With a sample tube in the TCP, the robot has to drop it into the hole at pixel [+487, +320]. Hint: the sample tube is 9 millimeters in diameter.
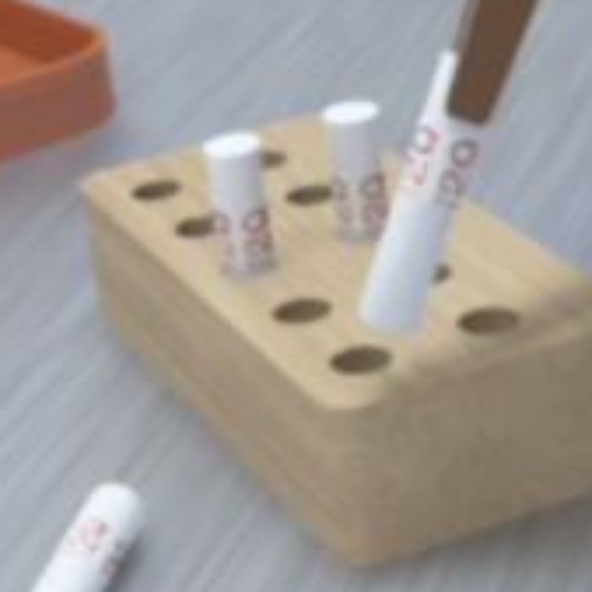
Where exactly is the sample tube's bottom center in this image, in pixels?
(385, 325)

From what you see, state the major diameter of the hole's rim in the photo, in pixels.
64

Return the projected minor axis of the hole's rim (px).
27

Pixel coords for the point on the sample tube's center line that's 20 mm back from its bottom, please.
(428, 196)

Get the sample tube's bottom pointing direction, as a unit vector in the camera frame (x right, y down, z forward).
[-0.29, 0.93, 0.23]

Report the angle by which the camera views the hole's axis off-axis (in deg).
64

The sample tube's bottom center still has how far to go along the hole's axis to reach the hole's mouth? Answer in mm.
9.7 mm

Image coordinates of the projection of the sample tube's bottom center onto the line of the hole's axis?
(482, 264)

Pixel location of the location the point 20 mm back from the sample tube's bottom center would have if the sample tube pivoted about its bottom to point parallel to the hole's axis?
(371, 200)

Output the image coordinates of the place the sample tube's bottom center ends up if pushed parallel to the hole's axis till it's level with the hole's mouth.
(391, 383)

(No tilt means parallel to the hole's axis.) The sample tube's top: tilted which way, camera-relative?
Away from the camera.

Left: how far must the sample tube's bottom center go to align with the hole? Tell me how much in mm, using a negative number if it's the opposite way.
-15.4

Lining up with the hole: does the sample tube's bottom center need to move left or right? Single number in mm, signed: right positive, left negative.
15.4

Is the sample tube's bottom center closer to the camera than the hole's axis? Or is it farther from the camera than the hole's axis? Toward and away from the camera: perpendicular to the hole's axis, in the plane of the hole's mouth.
closer

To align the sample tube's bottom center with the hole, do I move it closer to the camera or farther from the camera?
farther

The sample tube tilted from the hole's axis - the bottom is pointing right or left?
left

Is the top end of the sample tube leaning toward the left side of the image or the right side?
Right side
